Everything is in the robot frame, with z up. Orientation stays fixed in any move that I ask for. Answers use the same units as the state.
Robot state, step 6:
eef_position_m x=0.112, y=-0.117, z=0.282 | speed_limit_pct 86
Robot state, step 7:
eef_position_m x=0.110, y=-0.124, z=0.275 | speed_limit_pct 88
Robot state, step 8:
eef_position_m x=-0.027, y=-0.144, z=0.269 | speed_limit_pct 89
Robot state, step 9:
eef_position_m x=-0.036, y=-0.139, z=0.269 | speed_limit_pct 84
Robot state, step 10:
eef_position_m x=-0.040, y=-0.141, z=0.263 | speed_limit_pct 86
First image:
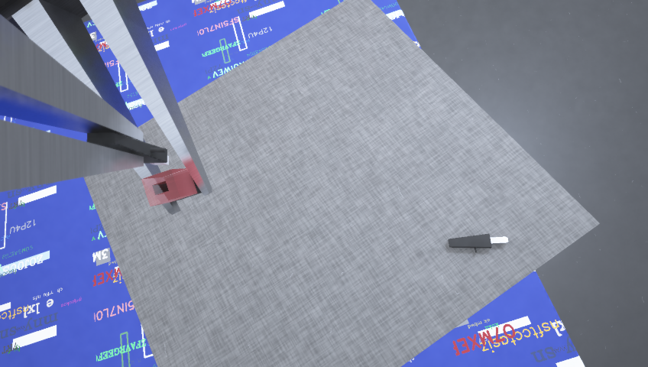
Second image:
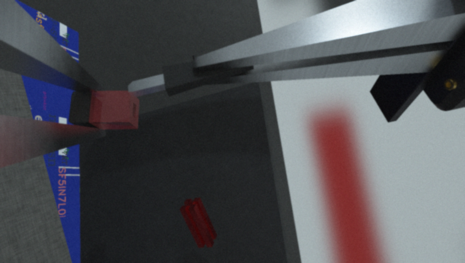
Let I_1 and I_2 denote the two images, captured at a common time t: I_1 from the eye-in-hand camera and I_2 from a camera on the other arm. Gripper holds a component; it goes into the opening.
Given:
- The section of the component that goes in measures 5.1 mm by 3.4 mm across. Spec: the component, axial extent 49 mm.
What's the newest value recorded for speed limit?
86%
